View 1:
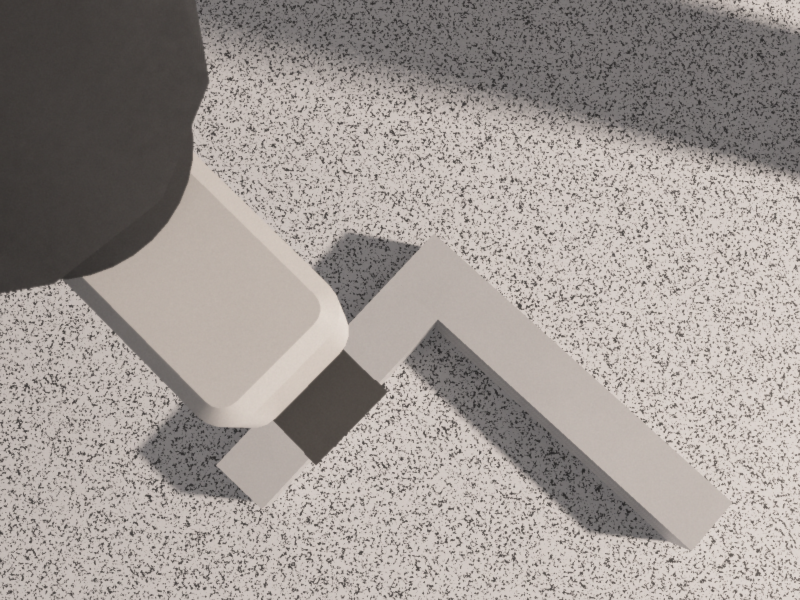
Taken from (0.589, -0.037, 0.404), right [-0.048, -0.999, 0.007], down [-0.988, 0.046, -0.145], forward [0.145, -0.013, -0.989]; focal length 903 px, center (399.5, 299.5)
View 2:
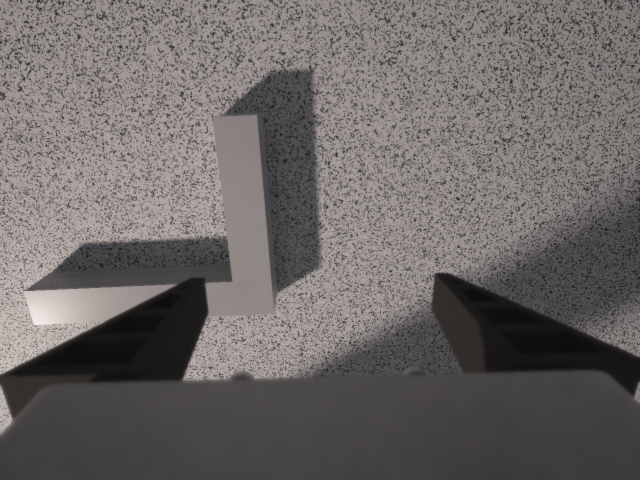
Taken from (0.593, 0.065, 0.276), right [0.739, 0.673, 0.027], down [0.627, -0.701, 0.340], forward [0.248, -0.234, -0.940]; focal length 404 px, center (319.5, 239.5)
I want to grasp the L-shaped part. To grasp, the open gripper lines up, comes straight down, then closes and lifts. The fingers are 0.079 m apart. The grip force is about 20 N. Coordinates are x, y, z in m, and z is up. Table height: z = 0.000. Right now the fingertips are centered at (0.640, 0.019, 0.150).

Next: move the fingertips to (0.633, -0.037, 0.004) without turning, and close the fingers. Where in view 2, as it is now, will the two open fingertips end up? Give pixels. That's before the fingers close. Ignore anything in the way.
(199, 246) and (310, 244)

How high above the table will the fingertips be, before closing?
0.004 m

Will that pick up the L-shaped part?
Yes.

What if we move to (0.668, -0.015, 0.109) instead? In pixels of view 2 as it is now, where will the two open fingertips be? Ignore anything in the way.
(230, 337) and (394, 333)

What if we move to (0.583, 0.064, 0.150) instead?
(141, 73) and (416, 71)

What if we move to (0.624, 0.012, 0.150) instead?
(154, 281) and (385, 277)

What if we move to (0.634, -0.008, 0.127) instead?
(168, 303) and (360, 299)
